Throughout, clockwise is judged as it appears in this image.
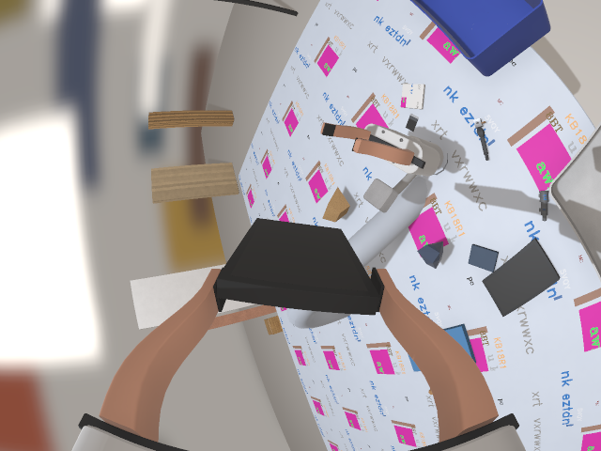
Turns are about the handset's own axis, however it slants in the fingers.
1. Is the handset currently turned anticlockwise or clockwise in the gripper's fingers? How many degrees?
8° clockwise

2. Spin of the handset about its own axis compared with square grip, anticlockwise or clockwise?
clockwise
